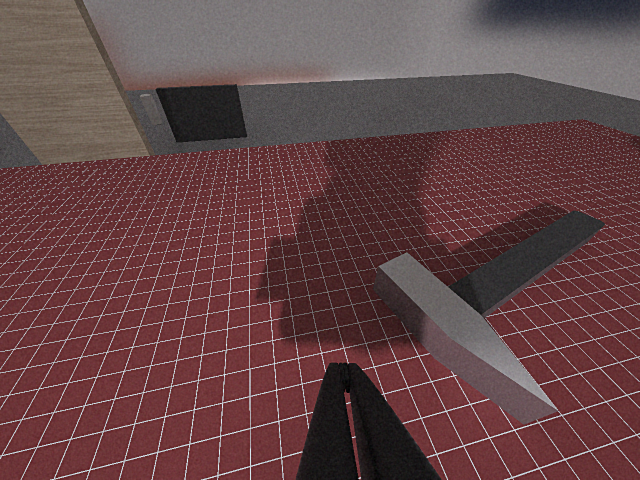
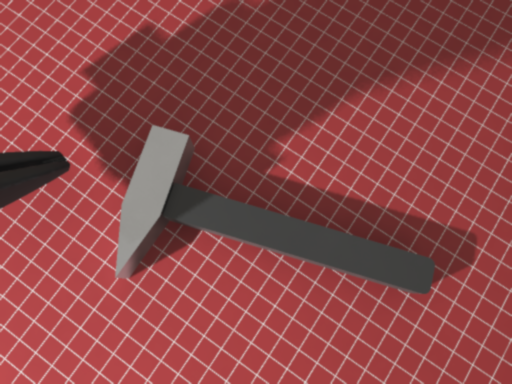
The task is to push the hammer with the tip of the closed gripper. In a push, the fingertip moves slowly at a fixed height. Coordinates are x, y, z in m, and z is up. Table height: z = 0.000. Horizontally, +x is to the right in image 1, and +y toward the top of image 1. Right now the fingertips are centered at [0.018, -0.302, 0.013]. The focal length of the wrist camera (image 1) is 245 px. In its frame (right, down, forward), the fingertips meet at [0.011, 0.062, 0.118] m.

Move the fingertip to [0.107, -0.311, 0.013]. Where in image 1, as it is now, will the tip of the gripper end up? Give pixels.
[539, 388]

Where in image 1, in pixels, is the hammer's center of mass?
[446, 308]

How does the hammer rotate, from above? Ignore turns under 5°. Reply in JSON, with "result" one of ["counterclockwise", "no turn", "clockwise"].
{"result": "counterclockwise"}

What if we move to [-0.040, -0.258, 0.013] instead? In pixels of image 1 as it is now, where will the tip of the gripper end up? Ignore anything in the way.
[243, 291]

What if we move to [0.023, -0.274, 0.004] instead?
[347, 324]

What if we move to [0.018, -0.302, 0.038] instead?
[346, 345]
